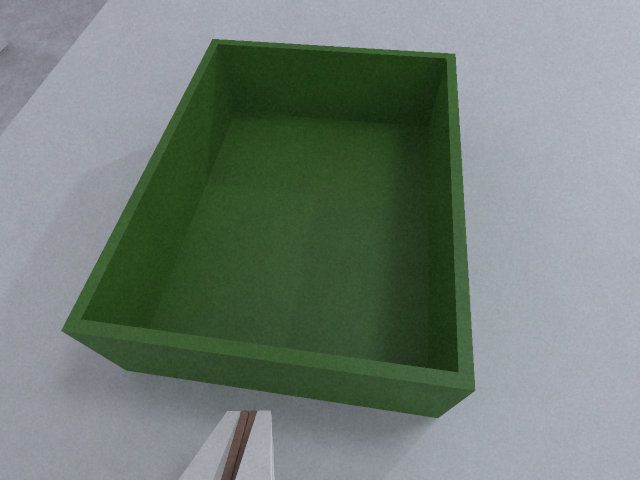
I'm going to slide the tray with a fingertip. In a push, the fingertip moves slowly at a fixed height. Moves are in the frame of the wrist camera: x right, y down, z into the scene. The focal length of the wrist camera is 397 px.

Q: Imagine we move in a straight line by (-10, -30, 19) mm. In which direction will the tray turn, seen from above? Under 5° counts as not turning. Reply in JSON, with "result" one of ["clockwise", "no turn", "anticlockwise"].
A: {"result": "clockwise"}

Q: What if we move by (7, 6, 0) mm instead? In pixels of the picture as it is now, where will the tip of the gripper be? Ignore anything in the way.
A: (277, 455)

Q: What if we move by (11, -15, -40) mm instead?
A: (277, 458)

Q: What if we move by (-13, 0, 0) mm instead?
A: (205, 433)

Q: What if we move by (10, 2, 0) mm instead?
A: (287, 442)

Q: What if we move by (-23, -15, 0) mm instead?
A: (166, 379)
